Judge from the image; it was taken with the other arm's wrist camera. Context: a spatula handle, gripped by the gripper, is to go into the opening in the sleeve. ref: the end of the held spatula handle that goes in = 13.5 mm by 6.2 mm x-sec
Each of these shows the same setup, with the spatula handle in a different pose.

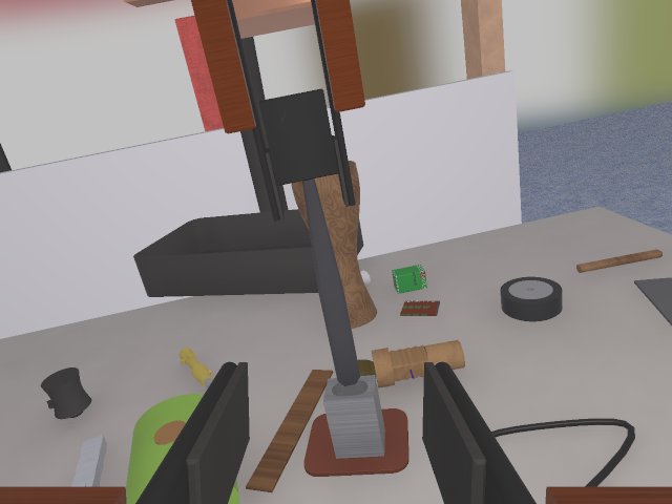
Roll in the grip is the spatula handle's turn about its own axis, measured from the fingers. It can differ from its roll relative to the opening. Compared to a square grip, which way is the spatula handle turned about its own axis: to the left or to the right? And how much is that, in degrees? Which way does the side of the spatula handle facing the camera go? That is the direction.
1 degree right
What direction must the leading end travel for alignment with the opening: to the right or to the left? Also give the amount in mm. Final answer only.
0.7 mm left
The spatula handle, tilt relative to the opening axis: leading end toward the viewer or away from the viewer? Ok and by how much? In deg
0 degrees
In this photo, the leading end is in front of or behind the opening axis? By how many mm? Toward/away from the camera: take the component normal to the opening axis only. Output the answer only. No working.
4.1 mm behind
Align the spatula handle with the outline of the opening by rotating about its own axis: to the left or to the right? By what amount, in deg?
12 degrees left
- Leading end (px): [350, 383]
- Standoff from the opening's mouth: 0.1 mm

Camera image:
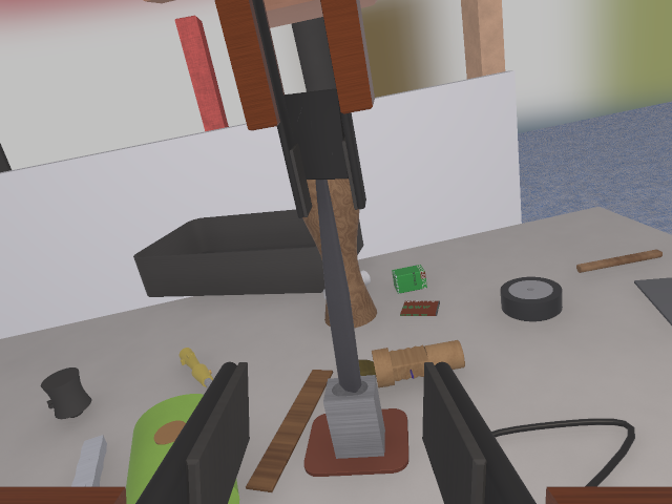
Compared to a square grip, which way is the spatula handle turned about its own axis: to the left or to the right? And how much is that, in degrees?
21 degrees left
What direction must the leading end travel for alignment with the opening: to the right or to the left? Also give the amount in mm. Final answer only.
0.5 mm left
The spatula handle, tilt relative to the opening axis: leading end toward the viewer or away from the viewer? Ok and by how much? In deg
1 degree toward
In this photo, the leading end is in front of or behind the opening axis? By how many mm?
2.1 mm in front
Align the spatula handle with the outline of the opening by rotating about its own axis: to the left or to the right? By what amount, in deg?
21 degrees right
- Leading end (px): [351, 389]
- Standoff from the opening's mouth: 0.3 mm

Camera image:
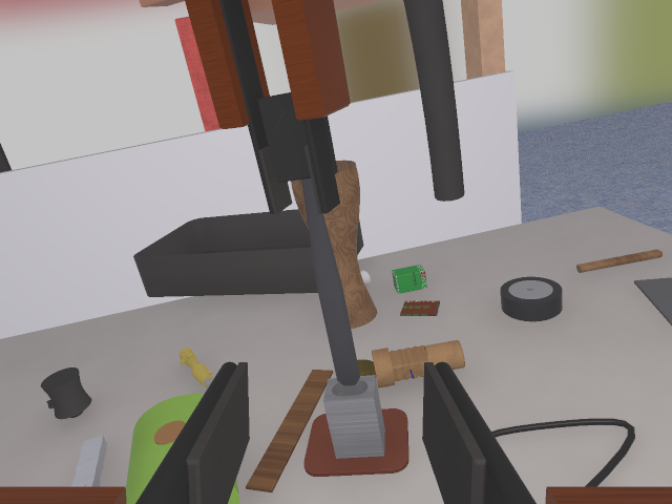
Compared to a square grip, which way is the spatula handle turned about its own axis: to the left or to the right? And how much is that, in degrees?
21 degrees right
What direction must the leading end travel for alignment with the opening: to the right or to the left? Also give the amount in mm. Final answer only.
0.5 mm left
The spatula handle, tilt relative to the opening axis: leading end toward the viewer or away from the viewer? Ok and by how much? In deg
0 degrees
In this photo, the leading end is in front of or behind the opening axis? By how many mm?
2.4 mm behind
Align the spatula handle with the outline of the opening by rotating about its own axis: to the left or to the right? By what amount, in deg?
0 degrees
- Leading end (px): [349, 383]
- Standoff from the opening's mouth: 1.3 mm

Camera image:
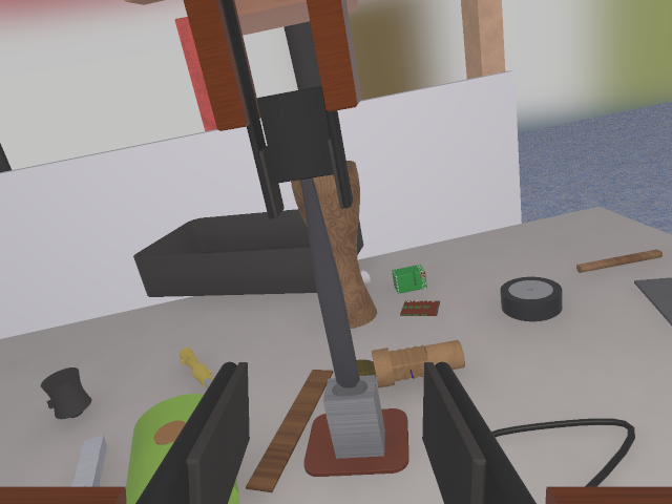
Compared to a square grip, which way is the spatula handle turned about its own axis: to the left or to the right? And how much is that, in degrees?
0 degrees
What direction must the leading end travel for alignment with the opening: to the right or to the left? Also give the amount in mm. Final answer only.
0.0 mm
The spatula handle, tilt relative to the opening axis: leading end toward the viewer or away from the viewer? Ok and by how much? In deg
0 degrees
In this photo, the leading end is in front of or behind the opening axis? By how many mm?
0.0 mm
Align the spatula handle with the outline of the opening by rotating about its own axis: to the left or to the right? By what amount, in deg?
0 degrees
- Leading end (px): [349, 385]
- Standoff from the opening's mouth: 1.7 mm

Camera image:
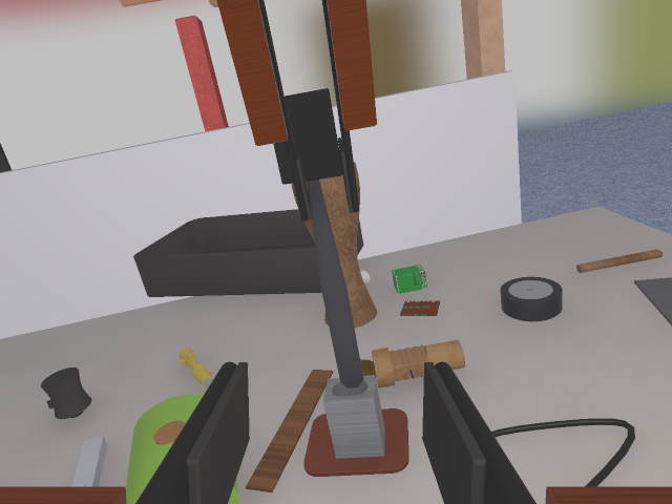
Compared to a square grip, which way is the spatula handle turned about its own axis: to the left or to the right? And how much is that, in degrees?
9 degrees left
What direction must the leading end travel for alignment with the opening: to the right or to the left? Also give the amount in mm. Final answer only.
2.1 mm left
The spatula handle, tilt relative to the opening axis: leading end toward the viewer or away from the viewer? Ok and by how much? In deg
0 degrees
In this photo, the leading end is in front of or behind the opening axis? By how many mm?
1.3 mm behind
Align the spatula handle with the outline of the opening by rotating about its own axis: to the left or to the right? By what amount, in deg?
0 degrees
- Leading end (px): [353, 385]
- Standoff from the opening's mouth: 0.2 mm

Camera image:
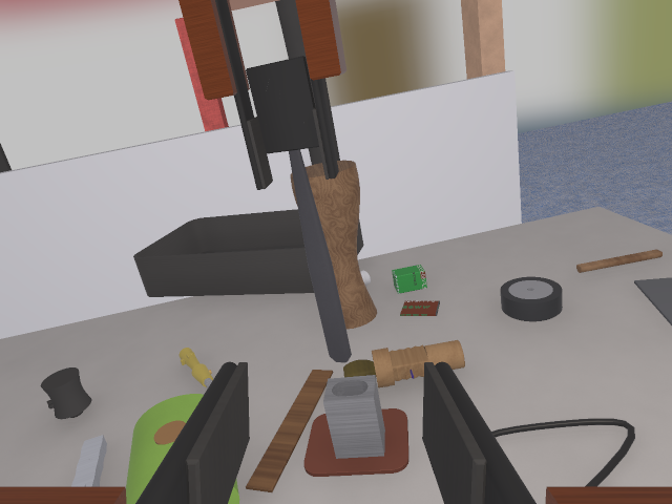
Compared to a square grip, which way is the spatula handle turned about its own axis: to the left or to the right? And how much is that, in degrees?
15 degrees left
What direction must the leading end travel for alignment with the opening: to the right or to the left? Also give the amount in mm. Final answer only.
1.4 mm right
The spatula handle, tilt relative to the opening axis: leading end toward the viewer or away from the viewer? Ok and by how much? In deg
0 degrees
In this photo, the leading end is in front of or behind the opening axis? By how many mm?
6.2 mm behind
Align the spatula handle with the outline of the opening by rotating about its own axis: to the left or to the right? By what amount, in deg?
15 degrees right
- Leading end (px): [341, 360]
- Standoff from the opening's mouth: 15.0 mm

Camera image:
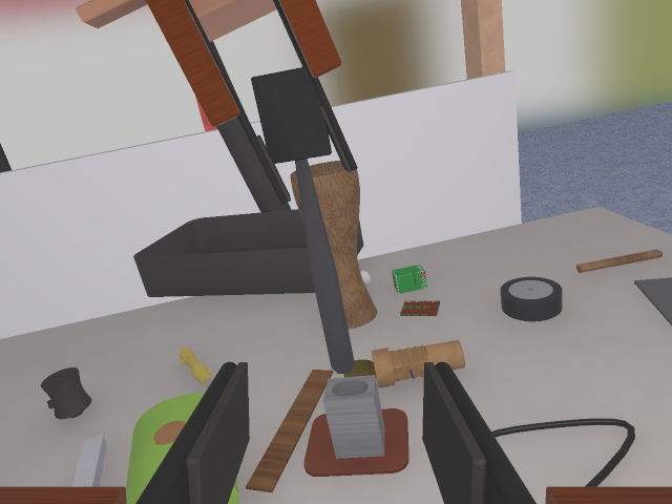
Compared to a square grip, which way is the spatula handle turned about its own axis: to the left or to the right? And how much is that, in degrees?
15 degrees left
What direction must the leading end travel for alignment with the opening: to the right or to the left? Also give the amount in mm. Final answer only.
1.2 mm right
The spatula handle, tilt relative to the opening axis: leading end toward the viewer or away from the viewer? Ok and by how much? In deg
0 degrees
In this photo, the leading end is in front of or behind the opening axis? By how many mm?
1.3 mm behind
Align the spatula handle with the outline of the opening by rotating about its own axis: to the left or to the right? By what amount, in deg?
0 degrees
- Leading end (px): [344, 371]
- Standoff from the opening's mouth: 10.7 mm

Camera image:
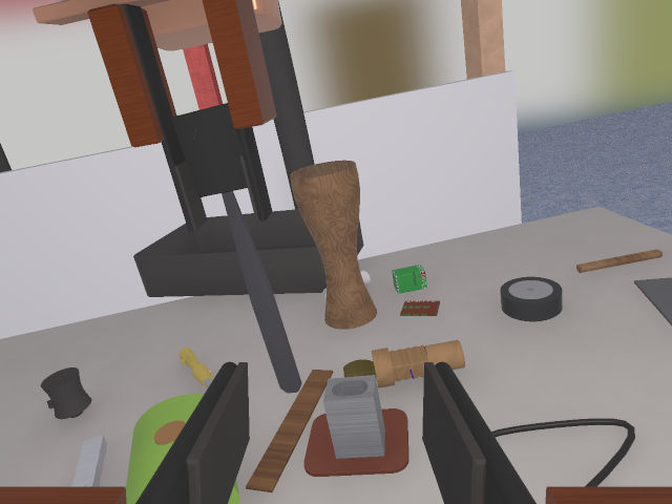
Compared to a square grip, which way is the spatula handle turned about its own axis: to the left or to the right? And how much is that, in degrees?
4 degrees left
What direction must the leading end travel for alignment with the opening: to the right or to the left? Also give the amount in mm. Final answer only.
32.1 mm right
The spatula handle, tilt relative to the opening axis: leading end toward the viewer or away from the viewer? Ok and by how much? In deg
1 degree toward
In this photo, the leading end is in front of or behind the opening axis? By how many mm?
9.2 mm behind
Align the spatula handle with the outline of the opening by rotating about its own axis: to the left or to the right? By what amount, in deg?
4 degrees right
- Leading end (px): [292, 390]
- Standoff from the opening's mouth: 1.4 mm
